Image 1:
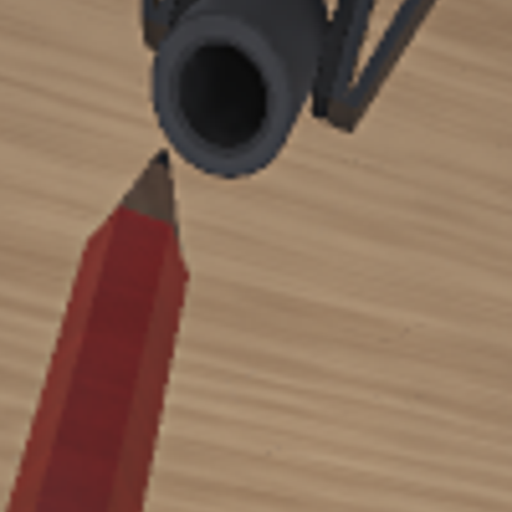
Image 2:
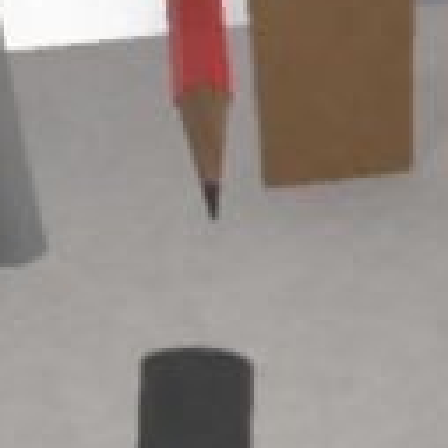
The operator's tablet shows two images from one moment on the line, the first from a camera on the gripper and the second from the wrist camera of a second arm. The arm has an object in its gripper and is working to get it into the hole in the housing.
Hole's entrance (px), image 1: [221, 98]
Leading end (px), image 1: [164, 153]
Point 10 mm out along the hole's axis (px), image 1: [204, 121]
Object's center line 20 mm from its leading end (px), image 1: [136, 265]
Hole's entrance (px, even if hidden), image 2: [196, 362]
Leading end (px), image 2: [213, 219]
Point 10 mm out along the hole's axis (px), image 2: [198, 287]
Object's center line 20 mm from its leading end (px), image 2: [202, 96]
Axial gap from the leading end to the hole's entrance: 19.8 mm
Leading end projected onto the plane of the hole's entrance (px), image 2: [210, 364]
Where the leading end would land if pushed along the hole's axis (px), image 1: [202, 103]
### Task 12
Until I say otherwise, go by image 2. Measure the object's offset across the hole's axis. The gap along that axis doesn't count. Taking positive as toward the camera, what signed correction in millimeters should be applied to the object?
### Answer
+0.9 mm
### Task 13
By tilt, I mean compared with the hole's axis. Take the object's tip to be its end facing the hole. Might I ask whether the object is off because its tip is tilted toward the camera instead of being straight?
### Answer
Yes
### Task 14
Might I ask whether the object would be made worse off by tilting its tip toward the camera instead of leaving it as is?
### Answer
Yes
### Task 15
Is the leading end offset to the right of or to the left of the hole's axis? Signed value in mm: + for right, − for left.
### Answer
1.8
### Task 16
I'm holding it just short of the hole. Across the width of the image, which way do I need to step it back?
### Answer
To the left.
